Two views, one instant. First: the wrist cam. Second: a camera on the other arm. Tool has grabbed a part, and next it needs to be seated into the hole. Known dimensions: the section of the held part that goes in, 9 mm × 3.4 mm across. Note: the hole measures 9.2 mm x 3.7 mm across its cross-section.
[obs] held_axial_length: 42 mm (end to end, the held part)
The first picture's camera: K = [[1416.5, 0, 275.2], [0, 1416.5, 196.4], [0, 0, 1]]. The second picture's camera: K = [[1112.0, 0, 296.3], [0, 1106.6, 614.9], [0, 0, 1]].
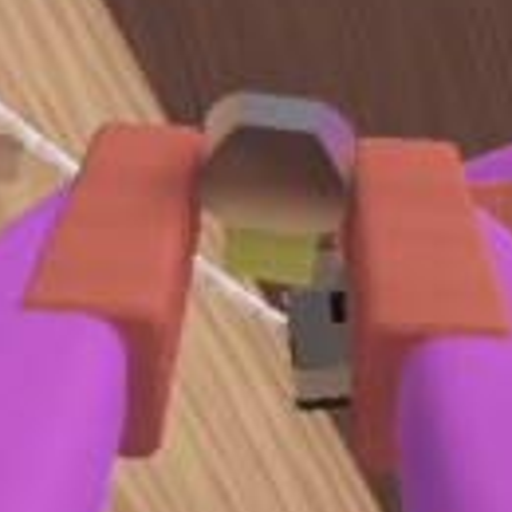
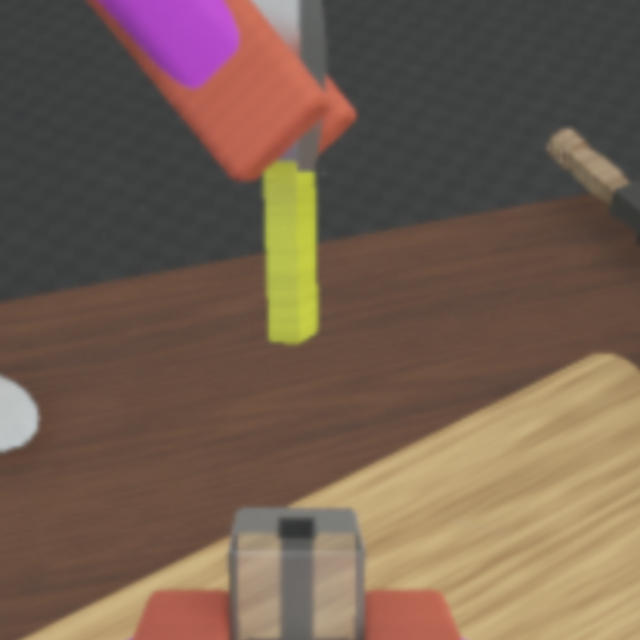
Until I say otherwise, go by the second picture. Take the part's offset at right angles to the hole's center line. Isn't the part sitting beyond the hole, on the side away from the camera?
Yes

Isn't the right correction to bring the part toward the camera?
Yes

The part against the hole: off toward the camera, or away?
away

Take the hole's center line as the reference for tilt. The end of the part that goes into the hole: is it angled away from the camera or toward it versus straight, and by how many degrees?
Away from the camera, 3°

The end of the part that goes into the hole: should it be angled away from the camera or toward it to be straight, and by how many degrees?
Toward the camera, 3°

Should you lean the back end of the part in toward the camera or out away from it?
away
